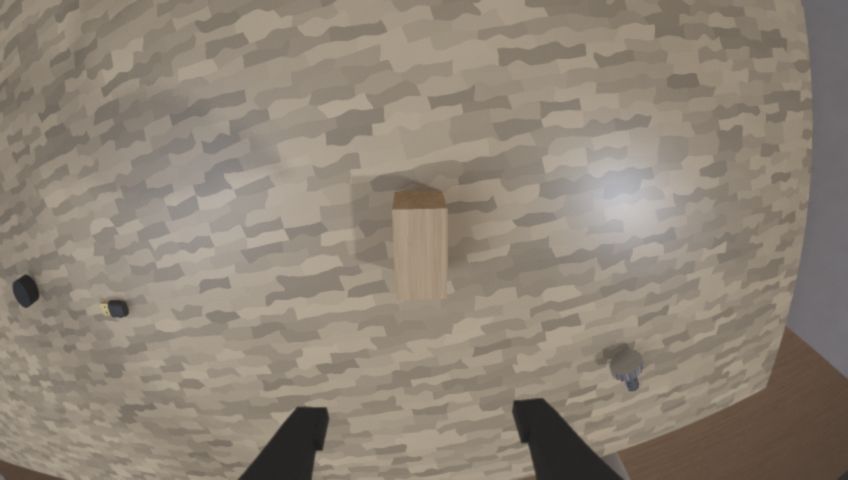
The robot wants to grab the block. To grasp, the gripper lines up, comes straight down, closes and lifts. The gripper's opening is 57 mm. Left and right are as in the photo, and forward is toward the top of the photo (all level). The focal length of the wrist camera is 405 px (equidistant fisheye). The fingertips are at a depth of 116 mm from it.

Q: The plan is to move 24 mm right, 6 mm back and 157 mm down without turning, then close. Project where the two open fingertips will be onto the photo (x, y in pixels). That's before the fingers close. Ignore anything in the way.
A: (406, 244) and (493, 241)

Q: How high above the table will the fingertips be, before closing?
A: 1 mm

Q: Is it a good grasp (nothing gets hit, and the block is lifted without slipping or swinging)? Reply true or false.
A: false

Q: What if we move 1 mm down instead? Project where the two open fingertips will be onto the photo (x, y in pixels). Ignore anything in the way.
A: (329, 410) and (511, 404)

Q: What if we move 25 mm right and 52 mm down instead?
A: (409, 323) and (542, 316)

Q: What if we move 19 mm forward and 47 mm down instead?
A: (342, 288) and (491, 283)

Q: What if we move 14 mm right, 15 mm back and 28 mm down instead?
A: (380, 388) and (527, 380)

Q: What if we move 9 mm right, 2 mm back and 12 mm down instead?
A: (361, 390) and (529, 382)

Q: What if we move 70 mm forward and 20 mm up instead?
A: (269, 212) and (571, 202)

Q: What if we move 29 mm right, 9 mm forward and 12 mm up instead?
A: (424, 420) and (619, 399)
